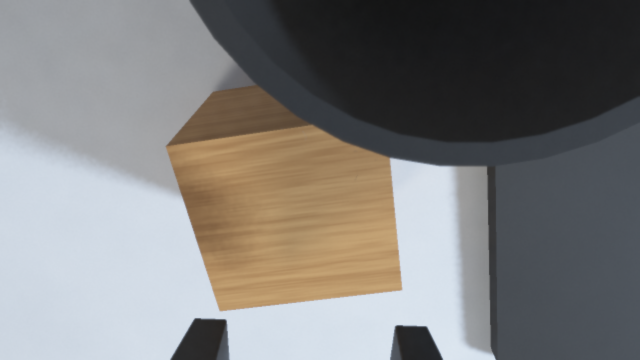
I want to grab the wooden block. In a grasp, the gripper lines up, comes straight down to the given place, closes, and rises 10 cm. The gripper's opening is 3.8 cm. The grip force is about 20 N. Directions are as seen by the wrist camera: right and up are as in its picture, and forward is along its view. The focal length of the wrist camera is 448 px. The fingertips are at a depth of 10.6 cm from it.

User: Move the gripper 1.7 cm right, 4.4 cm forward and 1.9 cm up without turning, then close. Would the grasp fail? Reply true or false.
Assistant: true

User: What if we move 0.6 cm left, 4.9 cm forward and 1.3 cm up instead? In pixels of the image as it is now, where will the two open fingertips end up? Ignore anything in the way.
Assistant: (241, 259) and (351, 263)

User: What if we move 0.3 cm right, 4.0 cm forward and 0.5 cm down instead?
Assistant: (264, 319) and (381, 323)

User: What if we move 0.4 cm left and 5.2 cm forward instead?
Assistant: (246, 294) and (354, 298)

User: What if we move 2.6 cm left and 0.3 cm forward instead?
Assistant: (124, 346) and (280, 351)
